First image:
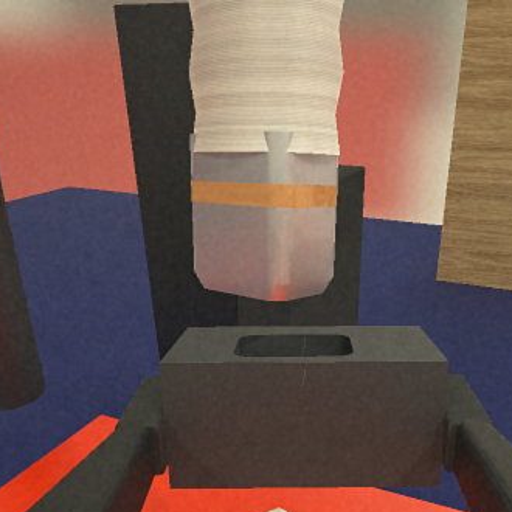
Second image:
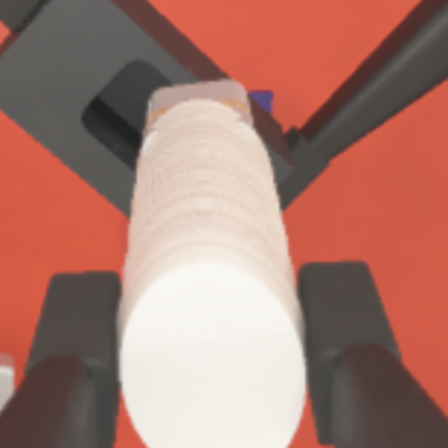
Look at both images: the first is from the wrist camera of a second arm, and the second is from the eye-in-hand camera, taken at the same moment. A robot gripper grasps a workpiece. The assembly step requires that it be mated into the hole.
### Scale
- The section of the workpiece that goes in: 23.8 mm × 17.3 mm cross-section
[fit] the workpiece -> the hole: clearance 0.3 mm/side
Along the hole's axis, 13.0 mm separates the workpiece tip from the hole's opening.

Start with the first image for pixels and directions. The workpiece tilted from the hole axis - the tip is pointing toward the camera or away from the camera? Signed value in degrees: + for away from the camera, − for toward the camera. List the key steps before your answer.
If it were straight, the workpiece would be seen about 80° from end-on
It's seen about 80° from end-on
Its back end leans 80 - 80 = 0°
Answer: 0
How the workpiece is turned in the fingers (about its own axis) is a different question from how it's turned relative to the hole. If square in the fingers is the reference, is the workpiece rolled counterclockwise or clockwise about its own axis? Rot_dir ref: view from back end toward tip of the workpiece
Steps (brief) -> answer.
Across its tip, its midline runs from (225, 282) to (304, 297)
Square in the fingers, that would run from (229, 282) to (301, 297)
So it's rolled about 5° counterclockwise
Answer: Counterclockwise
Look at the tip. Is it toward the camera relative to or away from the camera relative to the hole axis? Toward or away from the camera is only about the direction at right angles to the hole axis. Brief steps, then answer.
The first image: tip at (263, 289), hole at (294, 344)
The second image: tip at (203, 144), hole at (153, 128)
Let g be the gap along the axis, d the offset away from the first image's camera, and s the offset to the right in the first image
s ≈ -6.0 mm
In the first image it looks 10.7 mm out along the axis: 0.97 g + 0.26 d + 0.01 s = 10.7
In the second image it looks 2.3 mm out along the axis: 0.32 g + 0.75 d - 0.58 s = 2.3
Solving: g = 13.0 mm, d = -7.1 mm
Answer: Toward
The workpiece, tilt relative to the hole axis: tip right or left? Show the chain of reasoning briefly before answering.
Tip at (263, 289)
30 mm back along its center line: (263, 120)
If it were straight, that would be at (258, 120)
The difference has a component of 5.6 px right
At about 5.69 px/mm, that's 5.6 / 5.69 = 1.0 mm
Its back end leans asin(1.0 / 30) = 2° that way, so its tip points left
Answer: Left
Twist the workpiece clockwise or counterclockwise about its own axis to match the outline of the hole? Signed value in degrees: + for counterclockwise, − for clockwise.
39
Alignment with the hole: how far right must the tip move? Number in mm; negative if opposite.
6.0
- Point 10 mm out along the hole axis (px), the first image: (293, 297)
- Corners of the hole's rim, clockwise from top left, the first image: (240, 334), (348, 334), (355, 356), (231, 357)
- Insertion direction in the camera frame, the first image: [0.00, 0.95, 0.30]
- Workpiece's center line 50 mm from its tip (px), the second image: (208, 256)
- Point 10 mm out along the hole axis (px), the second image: (152, 146)
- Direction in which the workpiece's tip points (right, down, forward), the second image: [-0.01, -0.39, 0.92]
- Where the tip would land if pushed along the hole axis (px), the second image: (201, 121)
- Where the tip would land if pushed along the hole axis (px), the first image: (265, 354)
